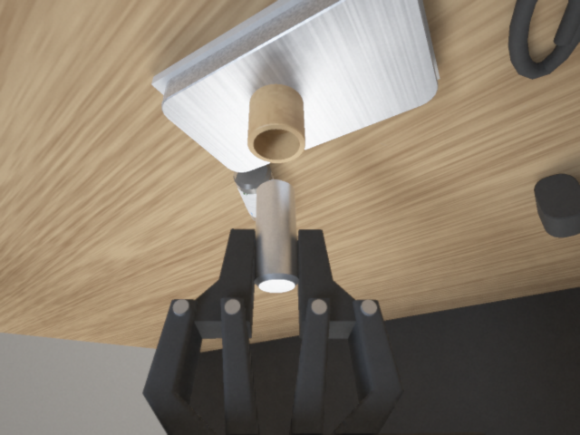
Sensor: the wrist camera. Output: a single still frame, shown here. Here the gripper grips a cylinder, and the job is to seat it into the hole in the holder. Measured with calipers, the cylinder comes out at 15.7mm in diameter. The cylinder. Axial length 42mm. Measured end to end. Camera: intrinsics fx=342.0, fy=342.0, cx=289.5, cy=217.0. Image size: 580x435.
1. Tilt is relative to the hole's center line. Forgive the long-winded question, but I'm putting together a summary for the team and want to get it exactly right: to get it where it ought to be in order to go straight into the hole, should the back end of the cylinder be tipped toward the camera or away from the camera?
Away
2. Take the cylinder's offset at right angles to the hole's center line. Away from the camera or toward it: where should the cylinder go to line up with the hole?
Toward it
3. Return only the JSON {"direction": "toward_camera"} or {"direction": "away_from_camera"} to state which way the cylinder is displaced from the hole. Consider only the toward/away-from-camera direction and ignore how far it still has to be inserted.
{"direction": "away_from_camera"}
